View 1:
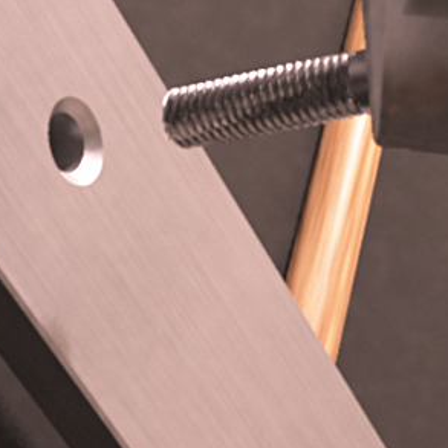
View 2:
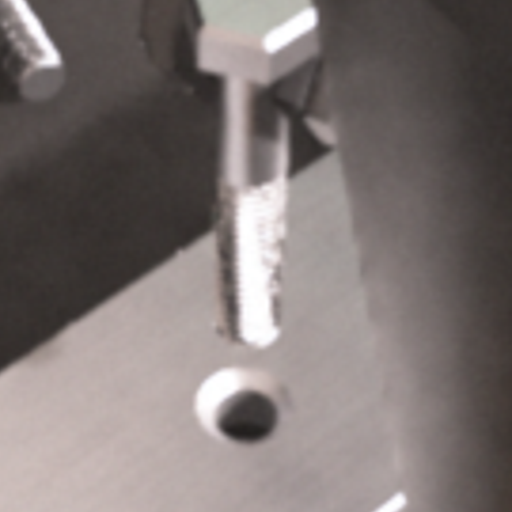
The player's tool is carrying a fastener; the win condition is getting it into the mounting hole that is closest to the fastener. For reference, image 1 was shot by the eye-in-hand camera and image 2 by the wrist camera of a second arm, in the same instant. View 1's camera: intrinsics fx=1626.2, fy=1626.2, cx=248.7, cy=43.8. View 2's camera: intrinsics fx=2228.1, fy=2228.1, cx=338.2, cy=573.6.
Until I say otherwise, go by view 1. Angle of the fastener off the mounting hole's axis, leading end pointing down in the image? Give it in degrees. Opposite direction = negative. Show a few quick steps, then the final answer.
Leading end at [177, 119]
10 mm back along its center line: [267, 101]
If it were straight, that would be at [267, 101]
The difference has a component of 0.2 px down in the image
At about 10.87 px/mm, that's 0.2 / 10.87 = 0.0 mm
Its back end leans asin(0.0 / 10) = 0° that way
Answer: 0
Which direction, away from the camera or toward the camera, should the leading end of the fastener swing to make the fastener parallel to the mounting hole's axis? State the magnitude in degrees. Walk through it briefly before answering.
Leading end at [177, 119]
10 mm back along its center line: [267, 101]
If it were straight, that would be at [267, 101]
The difference has a component of 0.0 px toward the camera
At about 5.33 px/mm, that's 0.0 / 5.33 = 0.0 mm
Its back end leans asin(0.0 / 10) = 0° that way
Answer: 0°
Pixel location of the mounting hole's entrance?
[75, 140]
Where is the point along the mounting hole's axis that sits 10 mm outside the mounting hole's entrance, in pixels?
[159, 123]
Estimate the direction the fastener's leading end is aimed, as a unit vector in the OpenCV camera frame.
[-0.85, 0.19, 0.49]
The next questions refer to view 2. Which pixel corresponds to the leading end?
[247, 323]
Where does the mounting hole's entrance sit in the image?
[245, 406]
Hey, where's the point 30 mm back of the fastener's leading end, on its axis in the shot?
[251, 73]
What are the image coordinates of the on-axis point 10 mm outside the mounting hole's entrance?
[247, 338]
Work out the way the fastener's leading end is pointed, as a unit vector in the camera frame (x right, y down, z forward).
[-0.04, 0.55, 0.84]
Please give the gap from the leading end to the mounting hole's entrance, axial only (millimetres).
12.1 mm
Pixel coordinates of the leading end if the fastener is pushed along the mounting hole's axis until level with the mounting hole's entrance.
[245, 406]
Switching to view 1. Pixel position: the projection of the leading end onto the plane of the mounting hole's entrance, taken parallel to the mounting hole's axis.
[75, 140]
